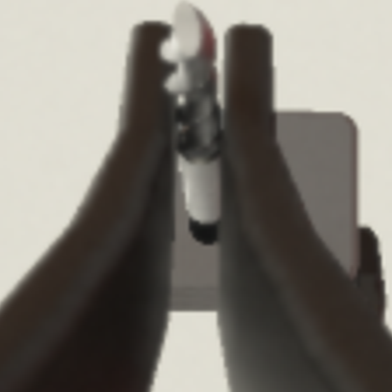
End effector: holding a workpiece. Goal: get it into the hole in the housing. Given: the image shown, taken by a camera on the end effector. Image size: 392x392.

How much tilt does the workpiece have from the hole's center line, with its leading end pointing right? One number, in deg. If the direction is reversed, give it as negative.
1

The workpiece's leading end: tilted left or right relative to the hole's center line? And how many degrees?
1° right

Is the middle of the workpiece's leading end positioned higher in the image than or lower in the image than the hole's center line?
Lower

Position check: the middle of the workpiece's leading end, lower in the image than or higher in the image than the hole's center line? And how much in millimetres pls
2.5 mm lower
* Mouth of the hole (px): (208, 224)
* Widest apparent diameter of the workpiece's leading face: 40 px
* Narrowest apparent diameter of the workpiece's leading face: 39 px
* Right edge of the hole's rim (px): (229, 224)
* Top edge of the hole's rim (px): (208, 205)
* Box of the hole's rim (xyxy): [188, 205, 228, 244]
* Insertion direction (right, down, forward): [-0.01, 0.23, 0.97]
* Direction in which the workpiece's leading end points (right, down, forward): [0.00, 0.23, 0.97]
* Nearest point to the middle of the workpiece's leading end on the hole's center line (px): (207, 172)
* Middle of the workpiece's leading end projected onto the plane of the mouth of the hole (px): (208, 252)
